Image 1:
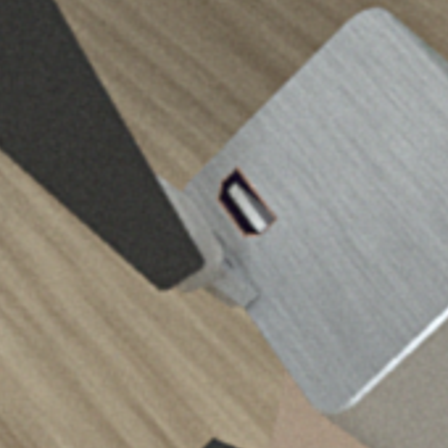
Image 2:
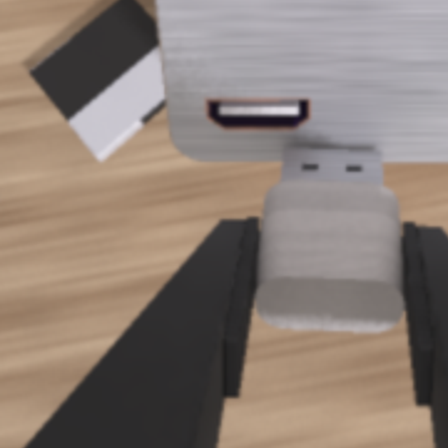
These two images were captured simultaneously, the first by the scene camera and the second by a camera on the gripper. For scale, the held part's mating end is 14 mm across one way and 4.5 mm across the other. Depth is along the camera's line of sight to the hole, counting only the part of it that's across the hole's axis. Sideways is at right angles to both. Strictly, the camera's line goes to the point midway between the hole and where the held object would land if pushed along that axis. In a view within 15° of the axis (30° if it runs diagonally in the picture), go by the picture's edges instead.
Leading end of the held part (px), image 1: (229, 277)
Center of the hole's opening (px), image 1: (243, 205)
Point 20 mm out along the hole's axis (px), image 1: (151, 135)
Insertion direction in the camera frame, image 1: [0.76, 0.49, 0.44]
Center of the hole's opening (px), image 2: (258, 114)
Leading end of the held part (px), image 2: (332, 161)
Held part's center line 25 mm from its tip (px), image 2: (329, 296)
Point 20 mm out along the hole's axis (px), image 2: (244, 212)
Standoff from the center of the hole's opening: 1 mm
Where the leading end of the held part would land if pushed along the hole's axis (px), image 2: (332, 156)
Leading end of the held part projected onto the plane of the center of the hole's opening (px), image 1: (234, 280)
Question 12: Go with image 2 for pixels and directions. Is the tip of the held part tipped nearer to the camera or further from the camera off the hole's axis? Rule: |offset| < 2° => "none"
none
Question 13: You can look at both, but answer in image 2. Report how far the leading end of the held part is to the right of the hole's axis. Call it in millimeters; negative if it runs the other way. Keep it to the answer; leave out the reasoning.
11
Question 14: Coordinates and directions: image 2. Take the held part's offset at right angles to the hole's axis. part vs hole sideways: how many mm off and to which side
11 mm, right
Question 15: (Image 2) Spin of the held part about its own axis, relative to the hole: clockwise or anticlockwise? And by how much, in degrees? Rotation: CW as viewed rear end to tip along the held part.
Clockwise, 2°
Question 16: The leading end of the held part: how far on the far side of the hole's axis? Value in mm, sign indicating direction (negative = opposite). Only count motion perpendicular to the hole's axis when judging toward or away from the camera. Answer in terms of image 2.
6
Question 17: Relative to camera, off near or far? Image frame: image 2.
Far
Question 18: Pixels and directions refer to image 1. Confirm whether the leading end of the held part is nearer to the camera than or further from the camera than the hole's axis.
Nearer
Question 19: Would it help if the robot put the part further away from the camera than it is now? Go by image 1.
Yes
